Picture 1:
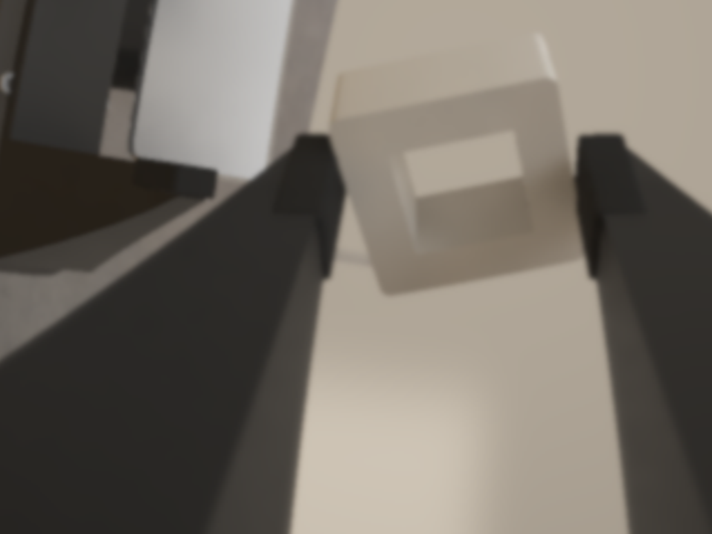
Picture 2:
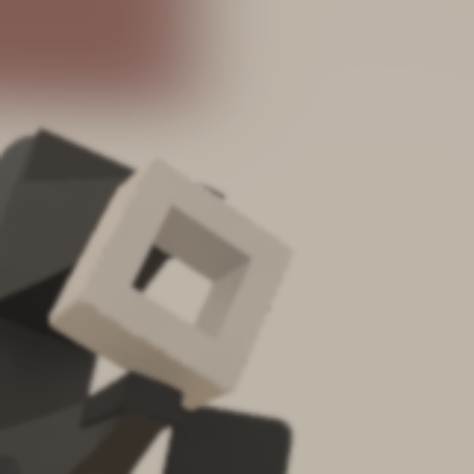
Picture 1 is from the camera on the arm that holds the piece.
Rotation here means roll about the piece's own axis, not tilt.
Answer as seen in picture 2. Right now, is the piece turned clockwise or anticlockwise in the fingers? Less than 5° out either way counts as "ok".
clockwise
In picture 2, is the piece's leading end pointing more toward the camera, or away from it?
toward
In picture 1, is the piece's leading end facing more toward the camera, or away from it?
away
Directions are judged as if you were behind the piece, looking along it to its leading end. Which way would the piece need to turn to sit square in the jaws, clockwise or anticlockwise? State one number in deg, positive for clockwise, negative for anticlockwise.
12
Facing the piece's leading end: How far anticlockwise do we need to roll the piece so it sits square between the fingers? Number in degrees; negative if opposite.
12
